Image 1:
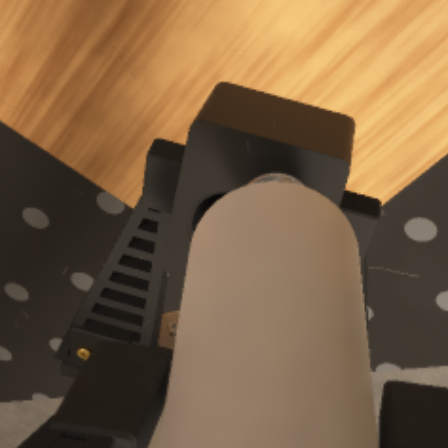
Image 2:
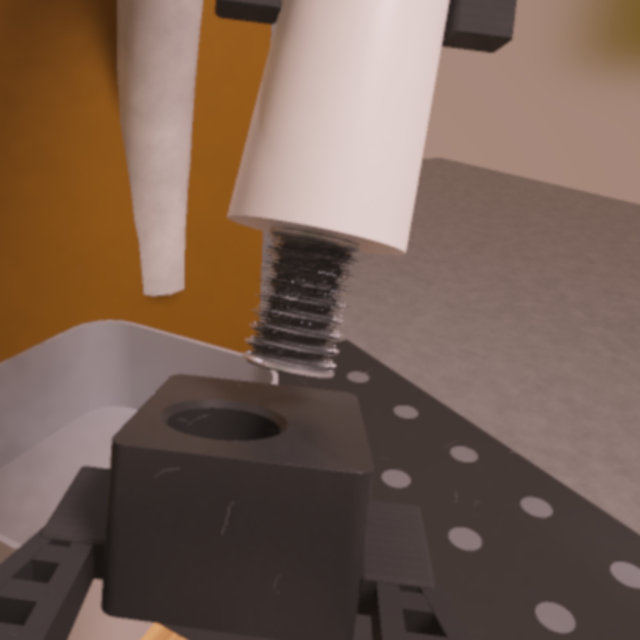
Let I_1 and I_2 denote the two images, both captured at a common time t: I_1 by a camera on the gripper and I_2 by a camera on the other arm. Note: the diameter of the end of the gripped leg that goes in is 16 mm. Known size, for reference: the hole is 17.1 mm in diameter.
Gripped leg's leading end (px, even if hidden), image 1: (275, 207)
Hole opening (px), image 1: (229, 230)
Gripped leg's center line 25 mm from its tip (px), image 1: (274, 267)
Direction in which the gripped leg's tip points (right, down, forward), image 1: [-0.01, -0.30, 0.95]
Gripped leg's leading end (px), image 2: (287, 368)
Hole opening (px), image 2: (224, 418)
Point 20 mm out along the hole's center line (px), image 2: (236, 286)
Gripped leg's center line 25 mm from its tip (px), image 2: (318, 220)
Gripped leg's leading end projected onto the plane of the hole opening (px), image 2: (284, 402)
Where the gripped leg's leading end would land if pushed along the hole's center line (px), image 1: (279, 193)

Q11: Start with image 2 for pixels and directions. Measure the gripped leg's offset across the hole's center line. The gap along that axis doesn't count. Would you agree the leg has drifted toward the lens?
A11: No

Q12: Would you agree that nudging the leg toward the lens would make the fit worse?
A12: No

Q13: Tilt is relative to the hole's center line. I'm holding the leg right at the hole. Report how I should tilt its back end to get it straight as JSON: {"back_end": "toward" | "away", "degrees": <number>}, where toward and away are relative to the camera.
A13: {"back_end": "toward", "degrees": 6}

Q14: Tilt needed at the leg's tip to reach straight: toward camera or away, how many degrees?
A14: Away, 6°

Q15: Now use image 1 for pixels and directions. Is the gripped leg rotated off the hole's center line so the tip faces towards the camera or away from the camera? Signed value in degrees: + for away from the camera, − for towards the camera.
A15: 7
